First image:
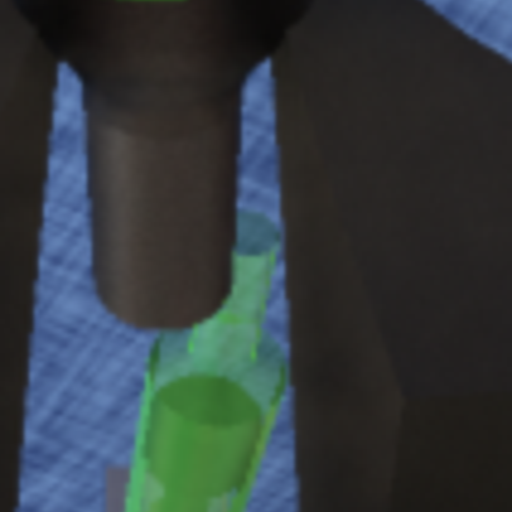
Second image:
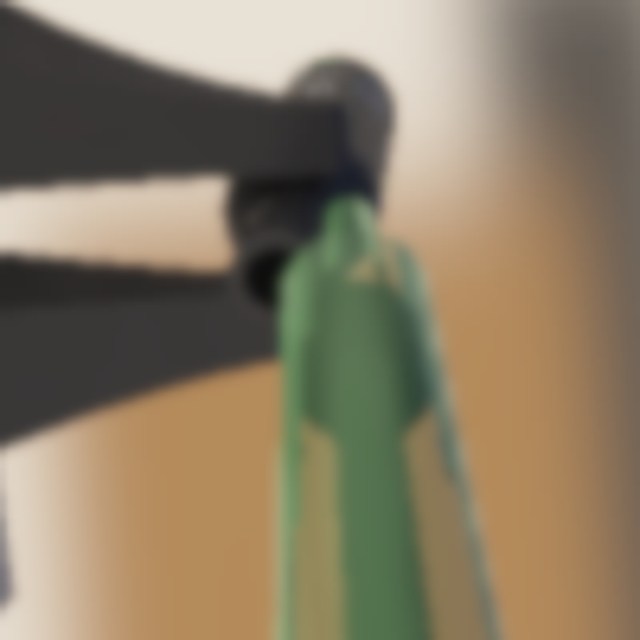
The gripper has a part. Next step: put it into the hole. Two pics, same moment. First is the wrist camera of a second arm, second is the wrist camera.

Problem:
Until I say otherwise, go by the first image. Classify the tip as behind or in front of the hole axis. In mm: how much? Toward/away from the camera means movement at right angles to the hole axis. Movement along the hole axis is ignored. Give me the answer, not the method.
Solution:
behind, 8 mm
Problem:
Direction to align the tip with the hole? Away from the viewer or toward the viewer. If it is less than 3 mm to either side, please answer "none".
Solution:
toward
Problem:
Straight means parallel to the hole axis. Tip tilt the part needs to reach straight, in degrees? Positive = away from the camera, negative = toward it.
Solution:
+4.1°
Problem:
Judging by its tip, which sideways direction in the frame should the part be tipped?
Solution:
Left
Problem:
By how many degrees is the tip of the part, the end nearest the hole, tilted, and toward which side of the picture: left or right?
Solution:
4.9° to the right
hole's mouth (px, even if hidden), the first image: (163, 277)
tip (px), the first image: (249, 232)
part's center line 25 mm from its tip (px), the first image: (212, 393)
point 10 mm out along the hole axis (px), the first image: (163, 360)
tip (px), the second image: (350, 221)
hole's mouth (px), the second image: (275, 278)
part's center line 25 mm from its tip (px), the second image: (359, 319)
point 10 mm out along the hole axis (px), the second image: (264, 307)
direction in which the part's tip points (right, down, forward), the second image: [-0.08, -0.25, 0.97]
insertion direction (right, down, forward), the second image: [0.00, -0.17, 0.99]
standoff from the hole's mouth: 5 mm
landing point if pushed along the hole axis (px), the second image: (352, 211)
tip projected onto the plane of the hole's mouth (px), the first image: (251, 192)
